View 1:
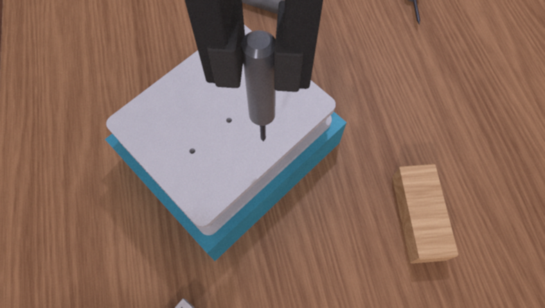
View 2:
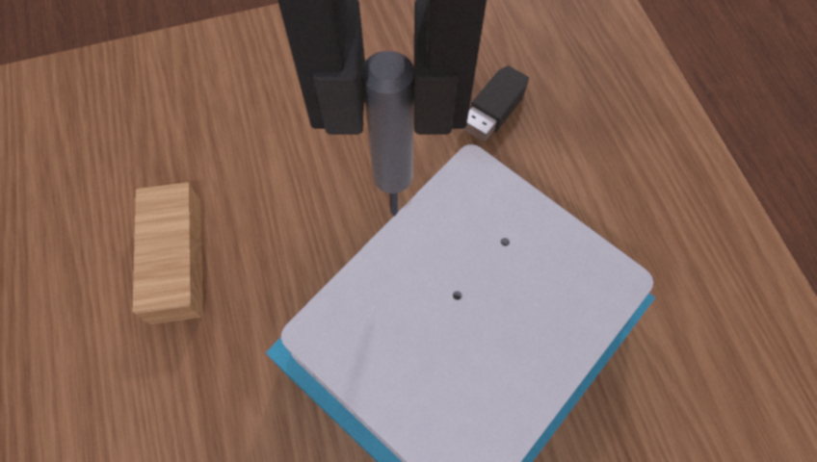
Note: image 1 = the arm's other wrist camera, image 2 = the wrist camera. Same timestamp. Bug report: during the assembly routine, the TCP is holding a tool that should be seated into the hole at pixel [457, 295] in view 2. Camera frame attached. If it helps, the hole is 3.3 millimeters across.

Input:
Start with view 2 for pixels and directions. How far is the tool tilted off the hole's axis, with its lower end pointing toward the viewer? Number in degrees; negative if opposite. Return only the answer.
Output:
-1
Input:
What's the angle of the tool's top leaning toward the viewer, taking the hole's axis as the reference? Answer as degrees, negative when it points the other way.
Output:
1
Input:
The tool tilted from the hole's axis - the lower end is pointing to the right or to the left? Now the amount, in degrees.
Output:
1 deg right
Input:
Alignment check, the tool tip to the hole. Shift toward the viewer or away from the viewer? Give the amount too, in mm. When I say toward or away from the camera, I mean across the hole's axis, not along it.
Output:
18.0 mm toward
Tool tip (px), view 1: (263, 141)
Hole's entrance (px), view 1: (229, 120)
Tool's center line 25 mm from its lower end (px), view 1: (262, 117)
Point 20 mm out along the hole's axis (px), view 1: (224, 102)
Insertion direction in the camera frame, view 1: [0.01, 0.39, 0.92]
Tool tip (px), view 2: (394, 216)
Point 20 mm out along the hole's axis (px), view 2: (462, 276)
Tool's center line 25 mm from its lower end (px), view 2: (392, 180)
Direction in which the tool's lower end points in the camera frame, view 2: [0.00, 0.40, 0.92]
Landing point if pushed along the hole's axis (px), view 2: (395, 239)
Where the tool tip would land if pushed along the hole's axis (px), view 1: (264, 156)
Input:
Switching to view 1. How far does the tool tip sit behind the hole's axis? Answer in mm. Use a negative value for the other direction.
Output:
-25.2
